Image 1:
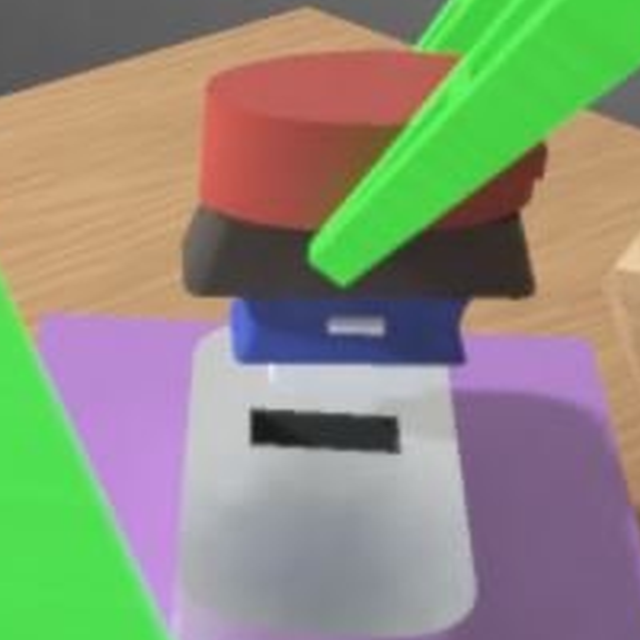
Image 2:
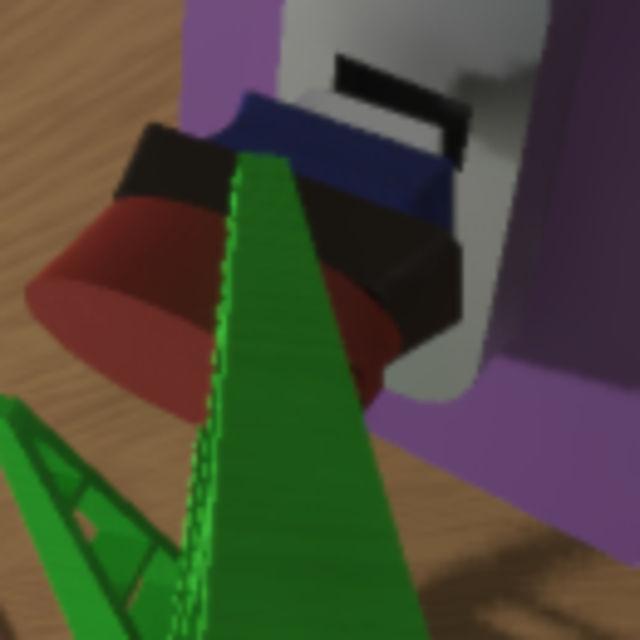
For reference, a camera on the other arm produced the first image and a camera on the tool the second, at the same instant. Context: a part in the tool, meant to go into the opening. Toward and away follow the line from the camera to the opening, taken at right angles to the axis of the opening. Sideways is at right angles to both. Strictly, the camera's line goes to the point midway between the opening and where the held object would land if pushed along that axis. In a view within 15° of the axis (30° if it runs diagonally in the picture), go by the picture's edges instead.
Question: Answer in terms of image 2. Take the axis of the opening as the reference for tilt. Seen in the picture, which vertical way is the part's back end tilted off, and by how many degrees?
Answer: Down, 5°
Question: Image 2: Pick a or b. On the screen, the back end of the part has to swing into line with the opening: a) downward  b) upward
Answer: b
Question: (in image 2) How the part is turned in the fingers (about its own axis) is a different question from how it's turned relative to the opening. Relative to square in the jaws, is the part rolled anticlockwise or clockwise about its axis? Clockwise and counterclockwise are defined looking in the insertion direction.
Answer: Anticlockwise
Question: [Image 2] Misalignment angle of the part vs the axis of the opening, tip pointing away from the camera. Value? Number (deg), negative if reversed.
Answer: -7
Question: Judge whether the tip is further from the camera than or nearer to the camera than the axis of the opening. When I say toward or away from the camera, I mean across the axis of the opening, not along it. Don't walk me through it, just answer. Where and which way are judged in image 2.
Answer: Nearer
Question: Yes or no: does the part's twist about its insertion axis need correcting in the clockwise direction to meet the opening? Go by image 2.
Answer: Yes
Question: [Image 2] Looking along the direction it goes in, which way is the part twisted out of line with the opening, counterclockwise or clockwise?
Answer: It's twisted 5° counterclockwise out of line.
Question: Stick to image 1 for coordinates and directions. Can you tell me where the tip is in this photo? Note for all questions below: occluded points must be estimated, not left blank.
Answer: (339, 376)
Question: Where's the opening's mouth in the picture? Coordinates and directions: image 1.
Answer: (324, 430)
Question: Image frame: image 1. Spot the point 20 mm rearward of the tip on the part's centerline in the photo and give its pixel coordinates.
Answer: (357, 240)
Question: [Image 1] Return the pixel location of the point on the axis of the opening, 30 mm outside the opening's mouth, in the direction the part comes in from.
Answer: (346, 210)
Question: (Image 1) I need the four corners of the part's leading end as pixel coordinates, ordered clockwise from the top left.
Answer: (271, 356), (404, 358), (411, 396), (274, 394)
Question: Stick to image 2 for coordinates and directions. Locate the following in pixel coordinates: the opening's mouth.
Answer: (398, 112)
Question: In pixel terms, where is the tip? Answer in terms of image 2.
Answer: (378, 133)
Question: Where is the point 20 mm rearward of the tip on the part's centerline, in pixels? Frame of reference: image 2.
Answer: (280, 240)
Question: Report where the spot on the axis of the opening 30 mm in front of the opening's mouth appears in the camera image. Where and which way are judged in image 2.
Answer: (253, 238)
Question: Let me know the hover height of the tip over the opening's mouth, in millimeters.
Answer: 7
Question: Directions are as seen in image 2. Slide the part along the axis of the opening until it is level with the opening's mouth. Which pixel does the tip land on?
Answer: (410, 106)
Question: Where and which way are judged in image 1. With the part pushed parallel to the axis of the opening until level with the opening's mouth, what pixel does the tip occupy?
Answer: (334, 425)
